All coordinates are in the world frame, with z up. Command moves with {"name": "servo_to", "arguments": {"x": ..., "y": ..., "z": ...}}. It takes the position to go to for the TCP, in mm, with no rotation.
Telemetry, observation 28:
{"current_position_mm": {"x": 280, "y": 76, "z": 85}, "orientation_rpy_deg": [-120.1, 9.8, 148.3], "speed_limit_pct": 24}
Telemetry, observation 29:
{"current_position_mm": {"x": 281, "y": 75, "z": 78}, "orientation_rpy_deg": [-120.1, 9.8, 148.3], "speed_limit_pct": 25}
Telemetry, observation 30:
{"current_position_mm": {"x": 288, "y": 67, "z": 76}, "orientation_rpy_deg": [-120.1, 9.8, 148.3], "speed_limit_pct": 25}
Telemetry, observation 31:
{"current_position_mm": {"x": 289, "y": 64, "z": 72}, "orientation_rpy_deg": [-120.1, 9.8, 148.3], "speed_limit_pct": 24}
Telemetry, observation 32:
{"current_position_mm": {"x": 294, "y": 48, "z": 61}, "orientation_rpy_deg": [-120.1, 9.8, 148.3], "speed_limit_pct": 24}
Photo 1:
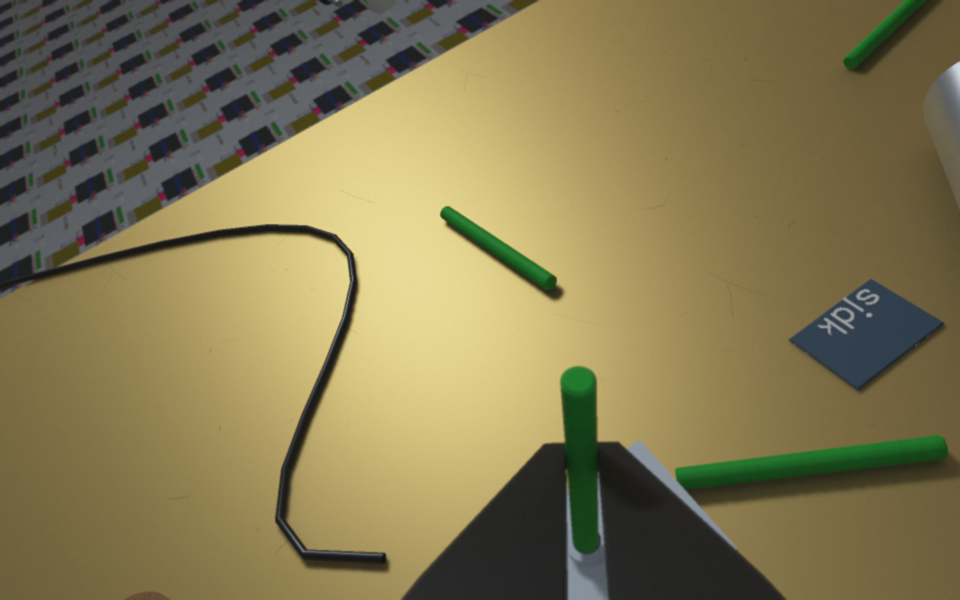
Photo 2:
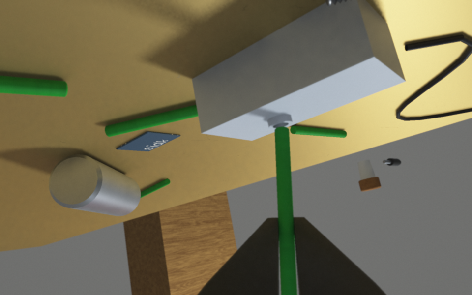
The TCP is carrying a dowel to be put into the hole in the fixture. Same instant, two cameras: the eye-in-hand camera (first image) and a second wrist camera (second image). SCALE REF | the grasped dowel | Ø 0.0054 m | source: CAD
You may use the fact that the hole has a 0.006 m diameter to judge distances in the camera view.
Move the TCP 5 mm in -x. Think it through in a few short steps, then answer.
Now at {"x": 294, "y": 48, "z": 61}
Move by {"x": -5, "y": 0, "z": 0}
x: 294 - 5 = 289
y: 48 + 0 = 48
z: 61 + 0 = 61
So: {"name": "servo_to", "arguments": {"x": 289, "y": 48, "z": 61}}
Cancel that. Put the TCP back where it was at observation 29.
{"name": "servo_to", "arguments": {"x": 281, "y": 75, "z": 78}}
